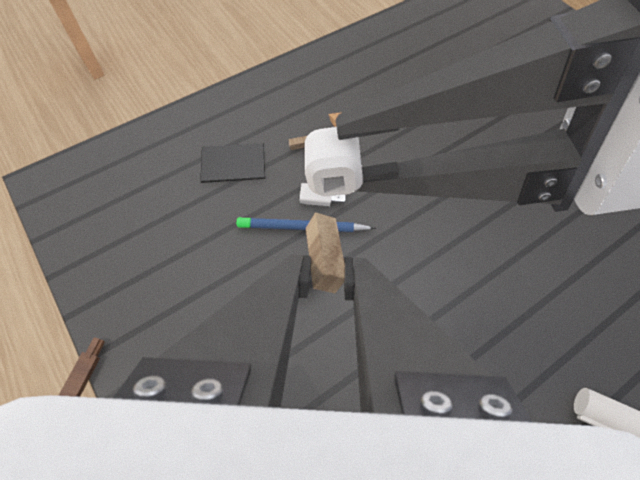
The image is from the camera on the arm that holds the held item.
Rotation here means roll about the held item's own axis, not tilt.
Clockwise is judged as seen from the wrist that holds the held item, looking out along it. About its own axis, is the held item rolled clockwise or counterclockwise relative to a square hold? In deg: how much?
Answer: 25° clockwise
